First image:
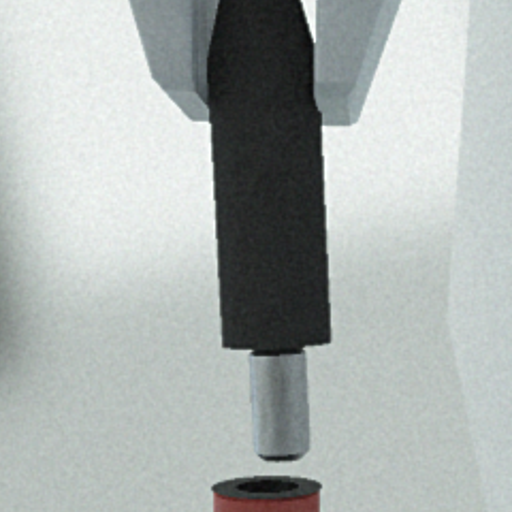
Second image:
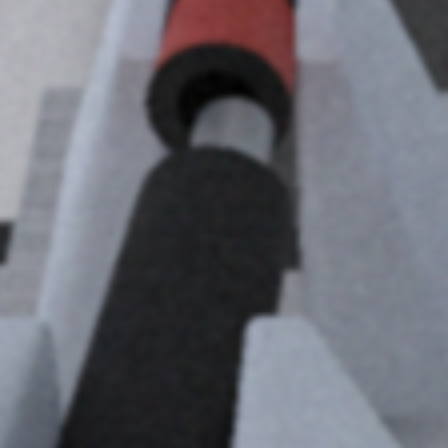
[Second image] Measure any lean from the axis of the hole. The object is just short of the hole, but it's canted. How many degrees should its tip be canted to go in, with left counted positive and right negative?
+2°

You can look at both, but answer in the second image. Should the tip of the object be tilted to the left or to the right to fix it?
The tip should be tilted to the left.

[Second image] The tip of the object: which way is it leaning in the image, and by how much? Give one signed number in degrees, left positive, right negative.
-2°

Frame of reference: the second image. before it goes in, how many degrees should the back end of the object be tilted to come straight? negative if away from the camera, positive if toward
+2°

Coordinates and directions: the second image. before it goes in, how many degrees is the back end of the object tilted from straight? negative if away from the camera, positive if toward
-2°

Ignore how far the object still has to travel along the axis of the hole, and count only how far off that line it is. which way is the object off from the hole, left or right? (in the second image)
right

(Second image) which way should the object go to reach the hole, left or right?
left
